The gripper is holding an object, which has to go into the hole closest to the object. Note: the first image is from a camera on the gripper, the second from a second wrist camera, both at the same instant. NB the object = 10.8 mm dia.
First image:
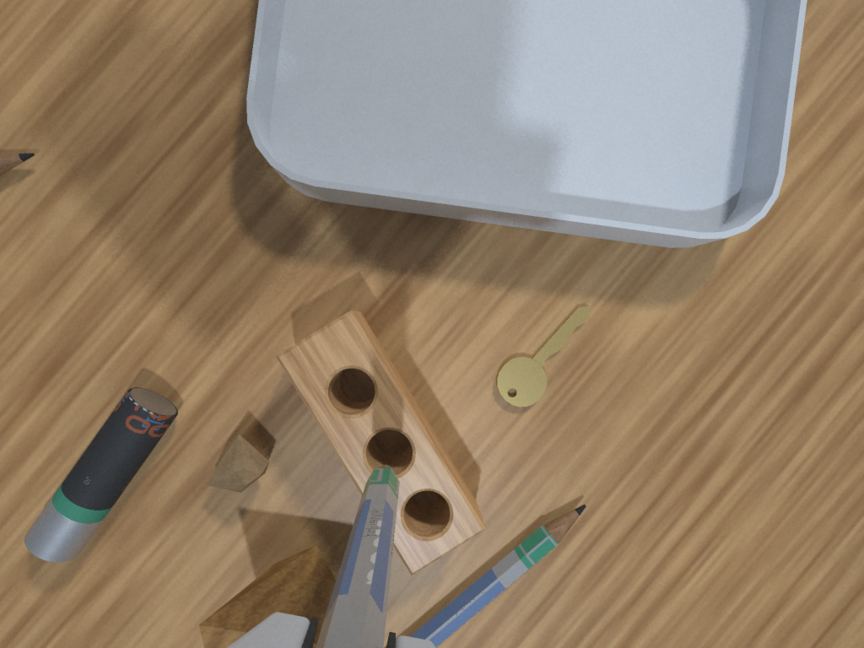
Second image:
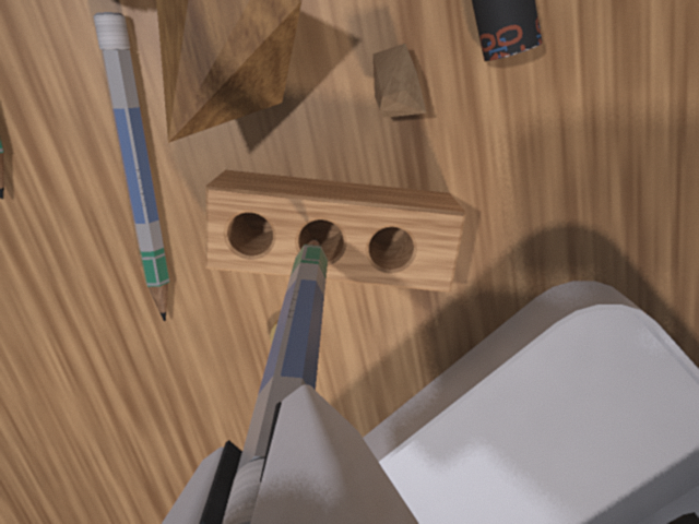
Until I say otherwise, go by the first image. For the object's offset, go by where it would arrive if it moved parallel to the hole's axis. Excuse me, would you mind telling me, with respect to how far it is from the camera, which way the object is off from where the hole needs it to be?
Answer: Too far from the camera

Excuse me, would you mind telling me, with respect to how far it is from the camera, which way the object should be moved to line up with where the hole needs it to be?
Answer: Nearer the camera
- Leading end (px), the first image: [386, 465]
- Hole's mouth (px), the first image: [389, 453]
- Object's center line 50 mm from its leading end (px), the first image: [375, 520]
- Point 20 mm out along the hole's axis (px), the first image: [386, 469]
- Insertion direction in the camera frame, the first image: [-0.03, -0.01, 1.00]
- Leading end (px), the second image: [315, 240]
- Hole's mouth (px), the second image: [320, 242]
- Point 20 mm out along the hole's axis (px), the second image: [318, 261]
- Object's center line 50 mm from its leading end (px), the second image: [304, 298]
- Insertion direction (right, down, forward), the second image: [0.00, -0.35, 0.94]
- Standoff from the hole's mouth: 4.6 mm
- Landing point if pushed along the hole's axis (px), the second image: [315, 236]
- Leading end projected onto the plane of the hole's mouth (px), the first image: [387, 461]
